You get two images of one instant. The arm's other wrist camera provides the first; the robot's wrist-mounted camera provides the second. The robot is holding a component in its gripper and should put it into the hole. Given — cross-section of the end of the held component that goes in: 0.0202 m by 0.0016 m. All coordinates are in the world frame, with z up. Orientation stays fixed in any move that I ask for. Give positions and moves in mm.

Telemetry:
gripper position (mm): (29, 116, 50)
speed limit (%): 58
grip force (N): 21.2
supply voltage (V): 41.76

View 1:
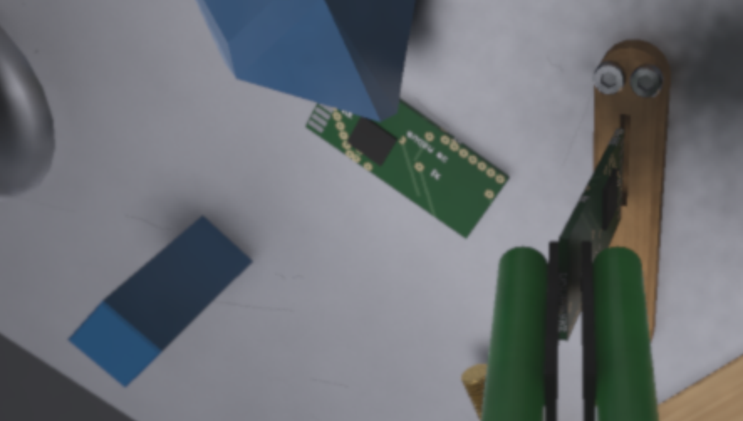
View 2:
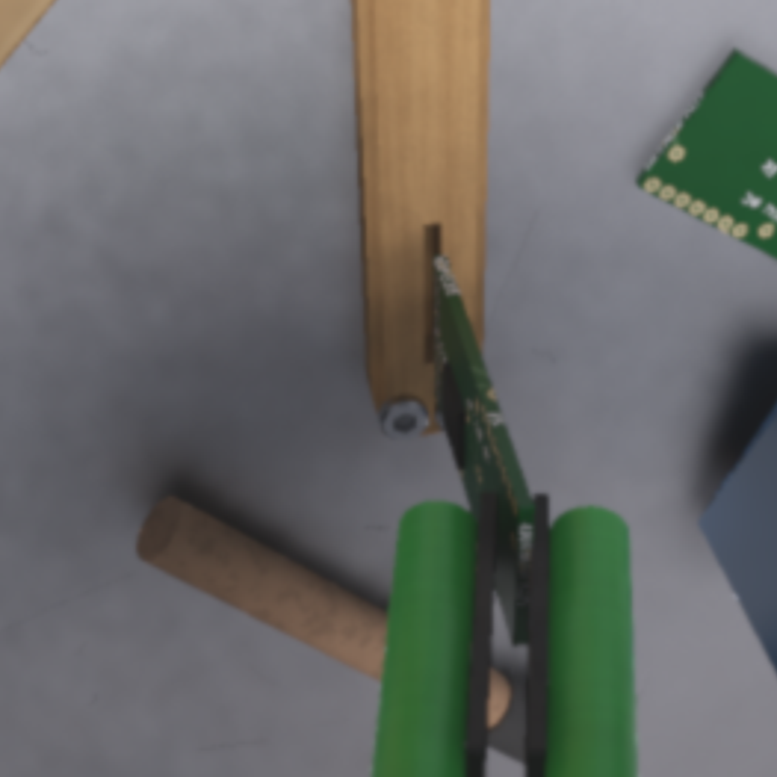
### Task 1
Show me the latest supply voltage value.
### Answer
41.76 V
